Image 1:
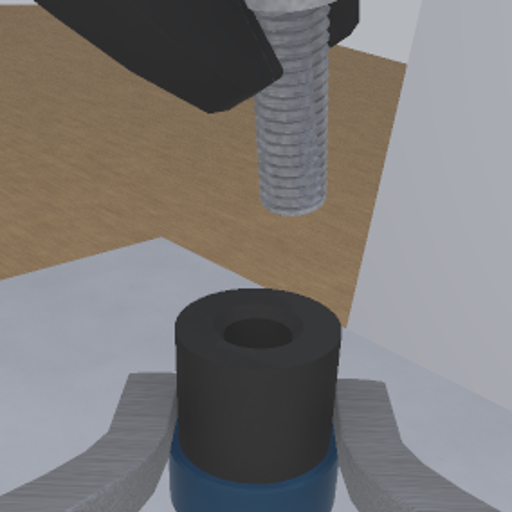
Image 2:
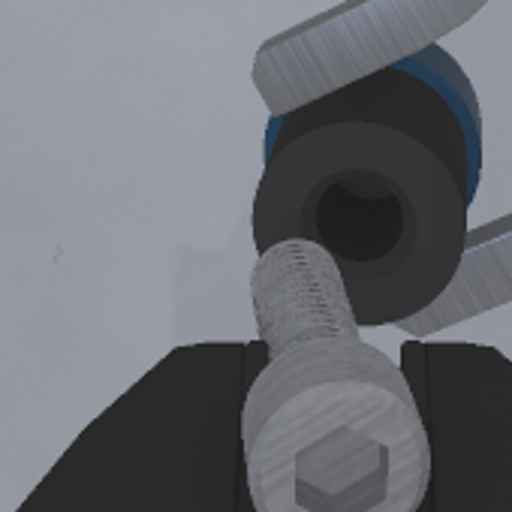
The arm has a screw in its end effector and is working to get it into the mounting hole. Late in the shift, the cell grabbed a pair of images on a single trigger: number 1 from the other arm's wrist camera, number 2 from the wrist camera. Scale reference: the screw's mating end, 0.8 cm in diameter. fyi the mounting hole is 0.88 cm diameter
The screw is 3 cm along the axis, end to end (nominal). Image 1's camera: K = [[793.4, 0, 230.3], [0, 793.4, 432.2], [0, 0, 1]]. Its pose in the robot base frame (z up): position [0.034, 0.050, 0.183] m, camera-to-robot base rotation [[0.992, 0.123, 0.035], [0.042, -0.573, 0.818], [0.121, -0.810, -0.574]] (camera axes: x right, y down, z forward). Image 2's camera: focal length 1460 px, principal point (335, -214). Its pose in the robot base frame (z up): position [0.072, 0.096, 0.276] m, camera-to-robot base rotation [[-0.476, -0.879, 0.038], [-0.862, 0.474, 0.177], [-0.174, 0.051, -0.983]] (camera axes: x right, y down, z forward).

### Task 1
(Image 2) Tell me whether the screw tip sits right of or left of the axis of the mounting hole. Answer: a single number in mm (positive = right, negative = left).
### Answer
-4.5

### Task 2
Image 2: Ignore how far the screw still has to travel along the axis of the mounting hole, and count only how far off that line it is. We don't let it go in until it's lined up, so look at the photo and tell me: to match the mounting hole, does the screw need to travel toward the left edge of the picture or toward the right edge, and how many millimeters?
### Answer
Toward the right edge, 4.5 mm

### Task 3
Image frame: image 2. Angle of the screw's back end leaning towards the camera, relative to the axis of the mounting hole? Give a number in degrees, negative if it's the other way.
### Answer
5

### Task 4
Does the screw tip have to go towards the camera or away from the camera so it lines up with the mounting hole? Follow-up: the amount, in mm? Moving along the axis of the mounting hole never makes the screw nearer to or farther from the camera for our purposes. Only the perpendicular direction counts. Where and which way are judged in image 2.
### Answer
Away, 0.7 mm

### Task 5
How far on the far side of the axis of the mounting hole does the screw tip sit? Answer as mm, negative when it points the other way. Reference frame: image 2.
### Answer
-0.7

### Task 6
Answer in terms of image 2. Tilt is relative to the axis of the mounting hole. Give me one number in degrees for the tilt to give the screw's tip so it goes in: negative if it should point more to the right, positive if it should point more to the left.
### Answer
-12°
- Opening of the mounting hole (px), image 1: (258, 325)
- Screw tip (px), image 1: (293, 198)
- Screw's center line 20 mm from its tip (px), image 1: (289, 19)
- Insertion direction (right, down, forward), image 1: [-0.01, 0.80, 0.59]
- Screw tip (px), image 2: (294, 280)
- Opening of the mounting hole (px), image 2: (358, 225)
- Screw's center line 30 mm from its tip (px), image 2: (341, 473)
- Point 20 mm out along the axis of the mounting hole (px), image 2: (338, 327)
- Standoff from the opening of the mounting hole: 15.3 mm
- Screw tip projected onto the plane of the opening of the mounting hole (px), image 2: (314, 207)
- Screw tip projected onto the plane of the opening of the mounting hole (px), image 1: (286, 315)

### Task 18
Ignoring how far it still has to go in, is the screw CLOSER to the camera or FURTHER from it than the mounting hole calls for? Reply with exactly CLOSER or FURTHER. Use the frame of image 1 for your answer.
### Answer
FURTHER
